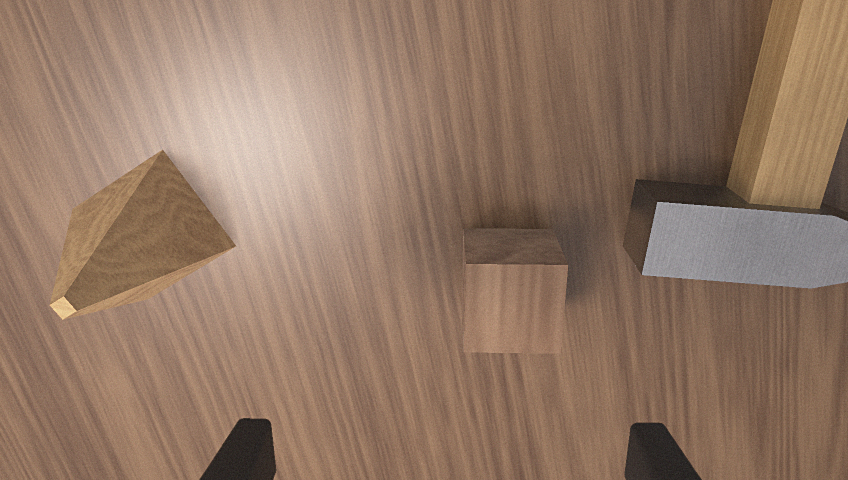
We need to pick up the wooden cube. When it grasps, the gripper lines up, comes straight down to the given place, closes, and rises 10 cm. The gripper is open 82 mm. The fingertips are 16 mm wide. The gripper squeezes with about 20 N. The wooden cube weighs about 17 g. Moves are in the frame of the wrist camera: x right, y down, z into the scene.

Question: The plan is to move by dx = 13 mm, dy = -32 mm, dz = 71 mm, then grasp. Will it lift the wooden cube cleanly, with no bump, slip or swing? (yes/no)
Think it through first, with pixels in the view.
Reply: Open fingertips: [359, 289] and [603, 290]
Their height above the table: 11 mm
Way in: clear.
The fingers overlap it by 20 mm from their tips.
Width at the pads: 30 mm
Once gripped, the pads press on it head-on.
Weight: about 17 g
Center of mass: [509, 288], 3 mm horizontally from the middle of where it's gripped
The pads can hold that.
Answer: yes
